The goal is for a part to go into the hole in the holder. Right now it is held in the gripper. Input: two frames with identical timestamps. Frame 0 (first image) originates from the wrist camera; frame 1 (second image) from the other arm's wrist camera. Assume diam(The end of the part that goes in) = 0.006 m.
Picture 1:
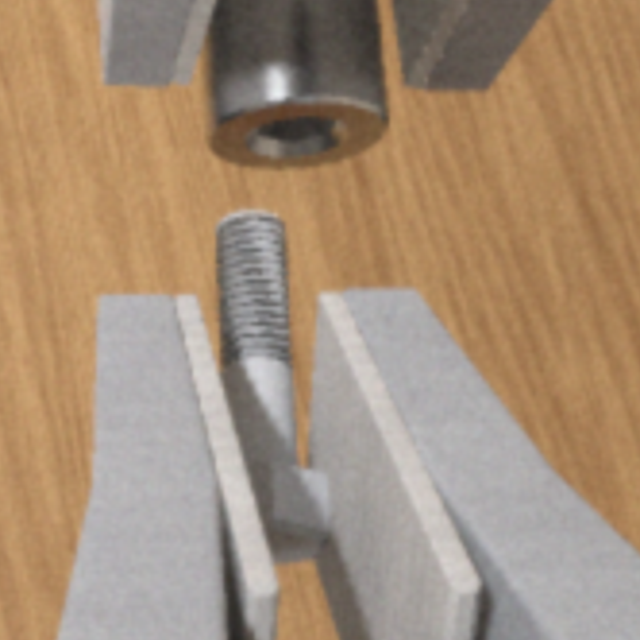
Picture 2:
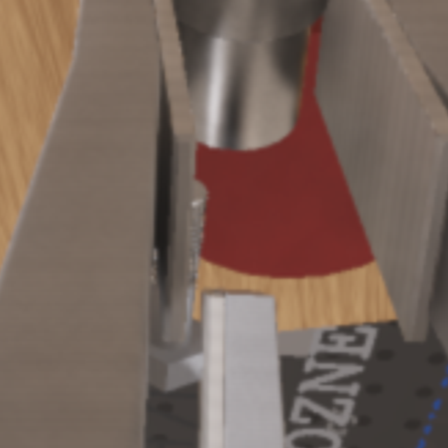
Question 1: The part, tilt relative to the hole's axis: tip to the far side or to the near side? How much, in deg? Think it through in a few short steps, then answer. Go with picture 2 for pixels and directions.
Tip at (183, 189)
20 mm back along its center line: (169, 315)
If it were straight, that would be at (176, 296)
The difference has a component of 21.8 px to the near side
At about 6.22 px/mm, that's 21.8 / 6.22 = 3.5 mm
Its rear end leans asin(3.5 / 20) = 10° that way, so its tip points to the far side
=> far side, 10 degrees

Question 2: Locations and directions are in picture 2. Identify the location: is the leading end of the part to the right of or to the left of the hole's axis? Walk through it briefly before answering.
Tip at (183, 189), hole at (231, 105)
Gap along the axis ≈ 9.9 mm
Pushed straight in, it lands at (187, 130)
Its miss has a component of 42.1 px left
Scale that way ≈ 8.44 px/mm
Offset = 42.1 / 8.44 = 5.0 mm
=> left

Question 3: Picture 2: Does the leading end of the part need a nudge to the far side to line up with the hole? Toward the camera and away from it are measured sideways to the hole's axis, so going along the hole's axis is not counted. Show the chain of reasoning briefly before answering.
Picture 2: tip at (183, 189), hole at (231, 105)
Picture 1: tip at (250, 226), hole at (296, 137)
Let g be the gap along the axis, d the offset away from picture 2's camera, and s the offset to the right in picture 2
s ≈ -5.0 mm
In picture 2 it looks 10.9 mm out along the axis: 0.75 g - 0.66 d - 0.02 s = 10.9
In picture 1 it looks 7.0 mm out along the axis: 0.93 g + 0.37 d + 0.04 s = 7.0
Solving: g = 9.8 mm, d = -5.2 mm
=> yes

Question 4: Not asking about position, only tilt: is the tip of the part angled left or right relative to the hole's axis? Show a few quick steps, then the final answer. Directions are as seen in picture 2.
Tip at (183, 189)
20 mm back along its center line: (169, 315)
If it were straight, that would be at (176, 296)
The difference has a component of 5.0 px left
At about 7.69 px/mm, that's 5.0 / 7.69 = 0.7 mm
Its rear end leans asin(0.7 / 20) = 2° that way, so its tip points right
=> right
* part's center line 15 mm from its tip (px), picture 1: (257, 389)
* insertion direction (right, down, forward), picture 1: [-0.01, -0.96, 0.27]
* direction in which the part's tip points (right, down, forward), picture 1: [0.04, -0.90, 0.43]
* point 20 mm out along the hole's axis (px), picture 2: (221, 219)
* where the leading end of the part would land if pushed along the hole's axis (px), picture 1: (242, 117)

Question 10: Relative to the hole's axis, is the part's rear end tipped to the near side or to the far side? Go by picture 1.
near side

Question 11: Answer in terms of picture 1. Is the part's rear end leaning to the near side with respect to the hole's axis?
yes
